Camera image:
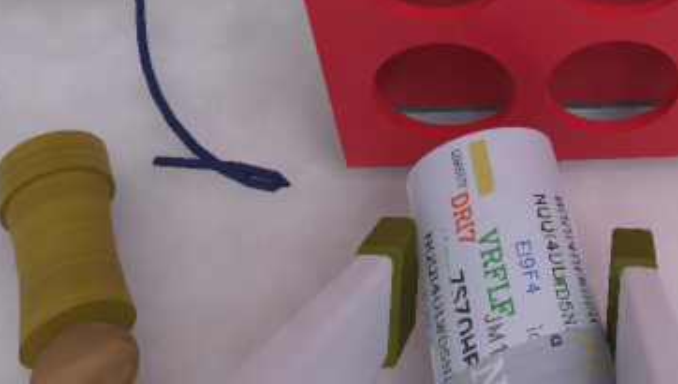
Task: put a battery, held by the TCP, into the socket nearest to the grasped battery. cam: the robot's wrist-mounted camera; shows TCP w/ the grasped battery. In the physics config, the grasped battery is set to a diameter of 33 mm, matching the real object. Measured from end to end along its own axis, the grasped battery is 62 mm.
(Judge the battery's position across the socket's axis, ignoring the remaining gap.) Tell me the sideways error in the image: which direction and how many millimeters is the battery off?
Right, 10.2 mm
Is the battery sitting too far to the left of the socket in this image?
No
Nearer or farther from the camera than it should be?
farther
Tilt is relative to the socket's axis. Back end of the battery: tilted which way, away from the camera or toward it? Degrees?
Away from the camera, 10°
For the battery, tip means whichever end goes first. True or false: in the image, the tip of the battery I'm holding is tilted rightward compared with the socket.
False
